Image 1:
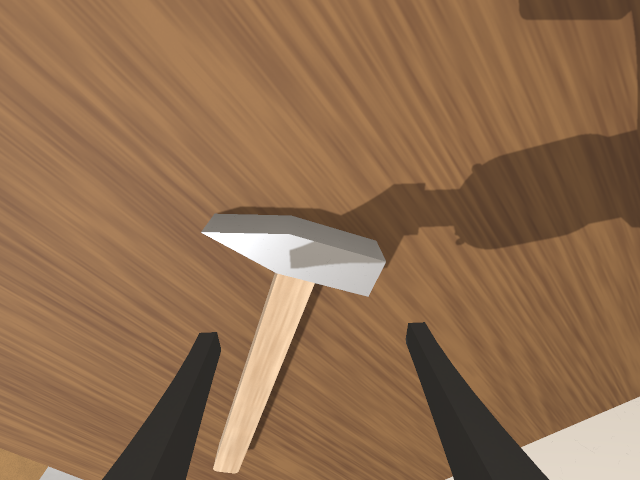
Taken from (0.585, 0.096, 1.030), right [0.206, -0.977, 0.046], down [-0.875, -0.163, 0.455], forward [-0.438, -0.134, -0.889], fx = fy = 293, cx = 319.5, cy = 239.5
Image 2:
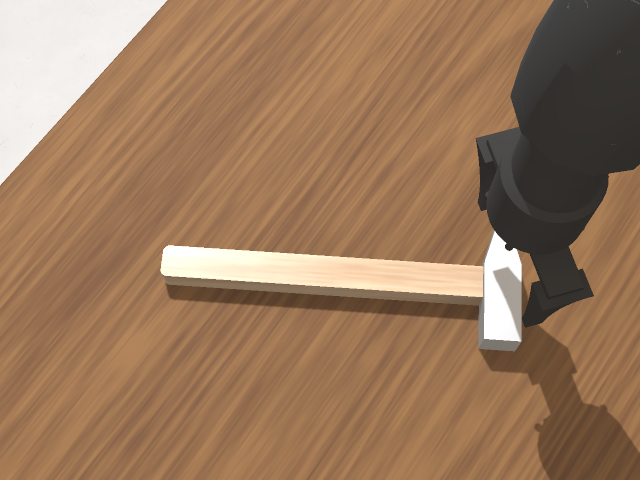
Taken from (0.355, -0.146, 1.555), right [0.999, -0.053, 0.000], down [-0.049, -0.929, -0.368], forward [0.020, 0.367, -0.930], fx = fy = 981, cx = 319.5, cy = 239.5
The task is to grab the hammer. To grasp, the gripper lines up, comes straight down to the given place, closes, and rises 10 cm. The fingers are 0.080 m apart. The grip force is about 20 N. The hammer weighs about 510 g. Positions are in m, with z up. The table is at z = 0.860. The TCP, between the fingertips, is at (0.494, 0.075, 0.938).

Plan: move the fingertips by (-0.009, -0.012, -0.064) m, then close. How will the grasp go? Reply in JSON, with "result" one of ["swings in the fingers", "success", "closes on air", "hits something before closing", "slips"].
{"result": "success"}
